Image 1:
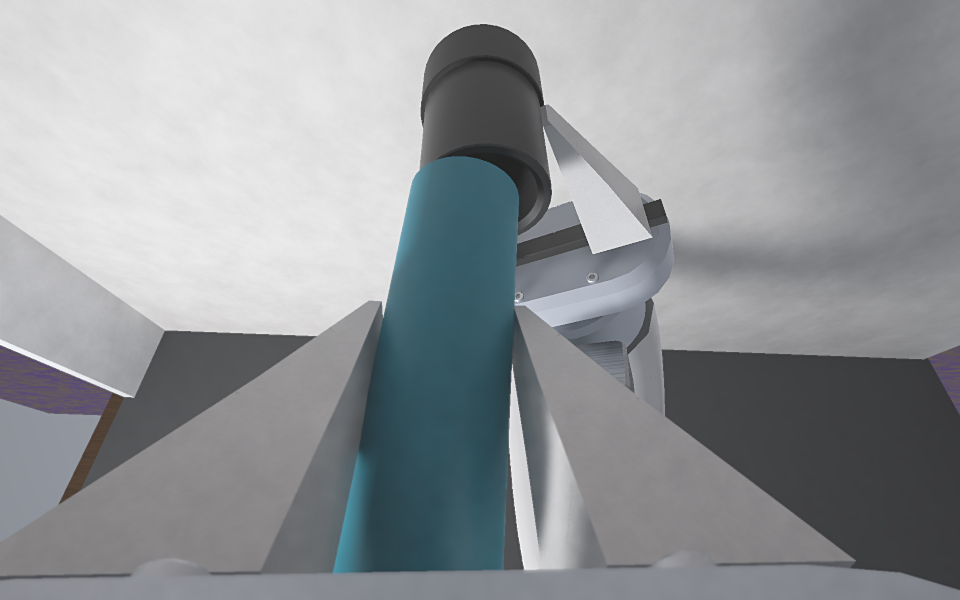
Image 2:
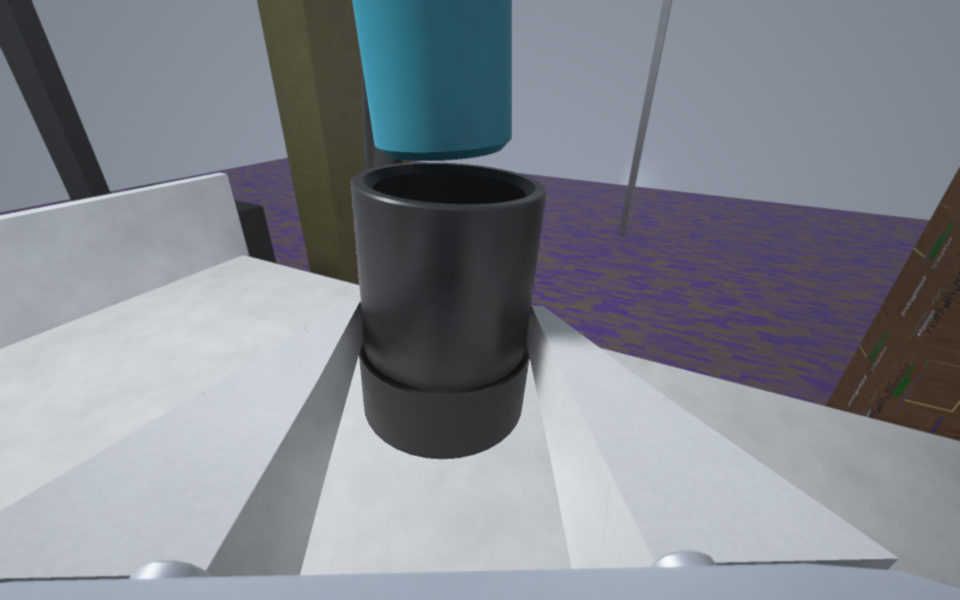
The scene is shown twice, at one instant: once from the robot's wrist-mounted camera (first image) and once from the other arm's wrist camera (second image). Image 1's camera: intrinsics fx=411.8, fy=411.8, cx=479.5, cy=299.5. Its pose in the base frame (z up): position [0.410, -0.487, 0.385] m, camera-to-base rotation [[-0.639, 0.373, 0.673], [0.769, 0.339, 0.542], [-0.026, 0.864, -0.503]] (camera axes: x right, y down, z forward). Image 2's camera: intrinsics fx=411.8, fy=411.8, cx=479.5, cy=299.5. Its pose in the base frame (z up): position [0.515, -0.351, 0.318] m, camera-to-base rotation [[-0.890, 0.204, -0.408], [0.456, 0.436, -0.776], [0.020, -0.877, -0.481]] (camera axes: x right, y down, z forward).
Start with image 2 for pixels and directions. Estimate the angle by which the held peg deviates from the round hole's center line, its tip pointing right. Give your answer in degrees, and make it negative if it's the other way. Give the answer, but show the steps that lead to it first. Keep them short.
Tip at (444, 149)
20 mm back along its center line: (436, 42)
If it were straight, that would be at (447, 43)
The difference has a component of 10.6 px left
At about 5.12 px/mm, that's 10.6 / 5.12 = 2.1 mm
Its back end leans asin(2.1 / 20) = 6° that way, so its tip points right
=> 6
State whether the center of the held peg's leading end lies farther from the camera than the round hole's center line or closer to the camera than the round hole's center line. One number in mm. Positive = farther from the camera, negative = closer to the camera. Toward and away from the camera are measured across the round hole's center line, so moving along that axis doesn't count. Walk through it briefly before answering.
Image 2: tip at (444, 149), round hole at (450, 180)
Image 1: tip at (465, 193), round hole at (484, 200)
Let g be the gap along the axis, d the offset away from image 2's camera, and s the offset to the right in image 2
s ≈ -1.5 mm
In image 2 it looks 6.4 mm out along the axis: 0.98 g + 0.22 d = 6.4
In image 1 it looks -2.2 mm out along the axis: 0.71 g - 0.64 d - 0.3 s = -2.2
Solving: g = 4.5 mm, d = 9.1 mm
=> 9.1
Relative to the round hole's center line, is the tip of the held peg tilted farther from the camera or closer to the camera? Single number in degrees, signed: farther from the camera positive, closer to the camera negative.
0
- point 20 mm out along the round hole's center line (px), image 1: (485, 254)
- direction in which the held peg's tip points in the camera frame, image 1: [0.08, -0.88, 0.48]
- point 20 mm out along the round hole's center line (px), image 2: (454, 69)
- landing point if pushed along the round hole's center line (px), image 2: (444, 171)
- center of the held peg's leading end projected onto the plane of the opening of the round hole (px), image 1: (465, 181)
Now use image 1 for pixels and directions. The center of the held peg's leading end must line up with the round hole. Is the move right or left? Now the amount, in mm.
right, 5.5 mm
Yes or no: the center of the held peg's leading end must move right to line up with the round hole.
yes
